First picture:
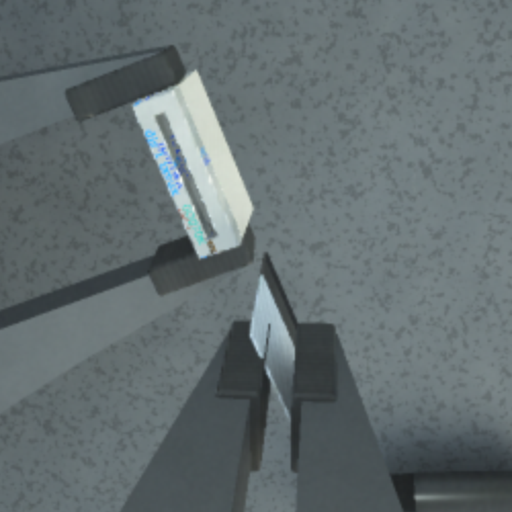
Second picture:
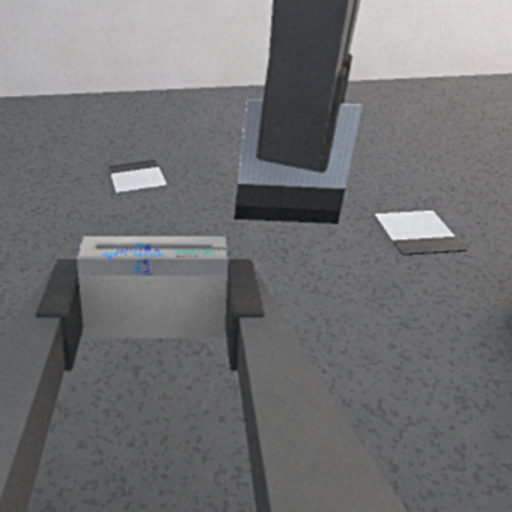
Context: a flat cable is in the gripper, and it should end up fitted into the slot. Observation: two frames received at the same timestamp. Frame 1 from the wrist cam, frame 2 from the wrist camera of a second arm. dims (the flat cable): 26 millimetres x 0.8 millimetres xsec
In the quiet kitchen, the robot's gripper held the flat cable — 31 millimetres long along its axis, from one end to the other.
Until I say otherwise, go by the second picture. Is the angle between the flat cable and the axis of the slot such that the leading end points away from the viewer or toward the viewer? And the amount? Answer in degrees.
1° toward

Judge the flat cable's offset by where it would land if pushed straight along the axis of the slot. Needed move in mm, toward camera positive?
12 mm

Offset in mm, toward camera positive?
-12 mm

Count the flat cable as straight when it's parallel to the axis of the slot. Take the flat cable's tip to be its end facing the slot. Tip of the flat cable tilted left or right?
Left

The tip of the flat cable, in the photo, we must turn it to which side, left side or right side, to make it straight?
right

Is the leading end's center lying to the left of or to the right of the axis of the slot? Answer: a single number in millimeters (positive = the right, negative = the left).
32

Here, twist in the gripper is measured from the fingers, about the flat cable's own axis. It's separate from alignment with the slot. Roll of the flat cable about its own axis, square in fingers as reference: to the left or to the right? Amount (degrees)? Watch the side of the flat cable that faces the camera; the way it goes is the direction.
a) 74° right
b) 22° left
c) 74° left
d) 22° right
d
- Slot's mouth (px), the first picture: (186, 178)
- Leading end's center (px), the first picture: (288, 305)
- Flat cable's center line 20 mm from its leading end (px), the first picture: (283, 359)
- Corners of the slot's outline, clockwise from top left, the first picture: (154, 116), (163, 112), (217, 236), (207, 239)
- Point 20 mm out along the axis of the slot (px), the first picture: (163, 211)
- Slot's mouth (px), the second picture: (153, 245)
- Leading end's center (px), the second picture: (285, 221)
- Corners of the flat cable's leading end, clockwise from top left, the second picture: (234, 217), (336, 222), (337, 224), (235, 219)
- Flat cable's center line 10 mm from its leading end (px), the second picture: (291, 185)
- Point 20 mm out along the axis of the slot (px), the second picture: (151, 169)
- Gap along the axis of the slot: 1 mm
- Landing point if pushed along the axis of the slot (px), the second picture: (285, 224)
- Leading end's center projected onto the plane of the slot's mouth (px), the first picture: (288, 303)

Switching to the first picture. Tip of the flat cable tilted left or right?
Left
